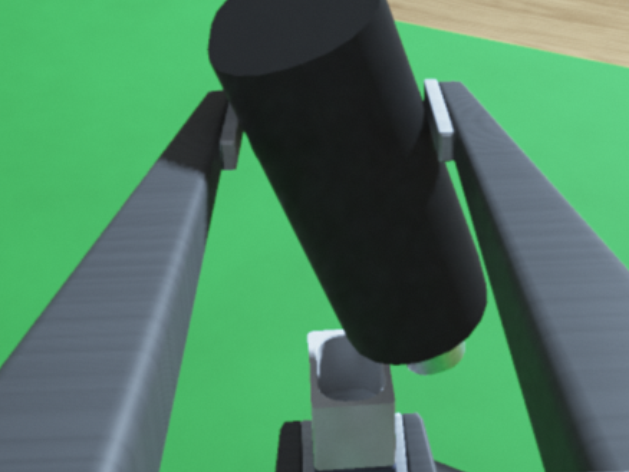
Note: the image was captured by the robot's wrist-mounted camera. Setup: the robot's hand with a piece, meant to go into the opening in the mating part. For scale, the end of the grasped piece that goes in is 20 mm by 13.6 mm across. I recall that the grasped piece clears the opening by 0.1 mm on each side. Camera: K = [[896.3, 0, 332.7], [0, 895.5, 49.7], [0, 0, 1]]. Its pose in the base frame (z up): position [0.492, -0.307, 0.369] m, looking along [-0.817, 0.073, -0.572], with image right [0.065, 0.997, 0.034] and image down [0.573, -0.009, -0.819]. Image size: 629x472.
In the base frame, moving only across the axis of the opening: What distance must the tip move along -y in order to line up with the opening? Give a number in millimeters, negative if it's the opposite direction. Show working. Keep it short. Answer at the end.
Move right ≈ -17.8 mm, along [0.10, 0.99, 0.08]
Move to the far side ≈ -5.6 mm, along [-0.96, 0.12, -0.24]
y: -17.8 × 0.99 + -5.6 × 0.12 = -18.3 mm
=> 18.3
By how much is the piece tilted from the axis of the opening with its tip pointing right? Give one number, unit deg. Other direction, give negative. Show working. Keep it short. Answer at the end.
Tip at (432, 336)
50 mm back along its center line: (359, 166)
If it were straight, that would be at (433, 129)
The difference has a component of 74.4 px left
At about 5.2 px/mm, that's 74.4 / 5.2 = 14.3 mm
Its tail end leans asin(14.3 / 50) = 17° that way, so its tip points right
=> 17
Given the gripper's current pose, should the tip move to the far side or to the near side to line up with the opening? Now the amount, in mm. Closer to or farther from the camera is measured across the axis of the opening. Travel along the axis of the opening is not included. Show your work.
Tip at (432, 336), opening at (349, 365)
Gap along the axis ≈ 3.1 mm
Pushed straight in, it lands at (432, 348)
Its miss has a component of 17.5 px to the far side
Scale that way ≈ 3.15 px/mm
Offset = 17.5 / 3.15 = 5.6 mm
=> 5.6 mm to the near side
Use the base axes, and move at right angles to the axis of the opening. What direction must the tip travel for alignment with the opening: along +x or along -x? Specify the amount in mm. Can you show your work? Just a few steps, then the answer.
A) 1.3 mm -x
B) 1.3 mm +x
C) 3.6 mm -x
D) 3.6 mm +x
Move right ≈ -17.8 mm, along [0.10, 0.99, 0.08]
Move to the far side ≈ -5.6 mm, along [-0.96, 0.12, -0.24]
x: -17.8 × 0.1 + -5.6 × -0.96 = 3.6 mm
=> D
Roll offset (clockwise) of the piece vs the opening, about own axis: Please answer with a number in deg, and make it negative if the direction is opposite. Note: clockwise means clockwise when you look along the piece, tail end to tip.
2
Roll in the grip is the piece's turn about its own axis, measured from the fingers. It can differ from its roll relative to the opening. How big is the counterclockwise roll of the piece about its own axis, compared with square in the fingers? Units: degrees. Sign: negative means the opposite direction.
2
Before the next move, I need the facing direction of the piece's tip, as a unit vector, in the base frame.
[0.08, 0.36, -0.93]
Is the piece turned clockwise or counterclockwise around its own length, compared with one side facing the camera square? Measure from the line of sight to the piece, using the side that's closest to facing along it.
Clockwise
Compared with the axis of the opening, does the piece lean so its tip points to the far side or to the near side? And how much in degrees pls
11 degrees to the far side
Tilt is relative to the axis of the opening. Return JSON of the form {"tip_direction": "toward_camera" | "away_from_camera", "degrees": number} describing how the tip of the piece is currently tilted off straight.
{"tip_direction": "away_from_camera", "degrees": 11}
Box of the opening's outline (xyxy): [316, 334, 384, 400]
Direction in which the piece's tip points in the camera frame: [0.33, 0.80, 0.50]
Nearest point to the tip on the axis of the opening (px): (349, 353)
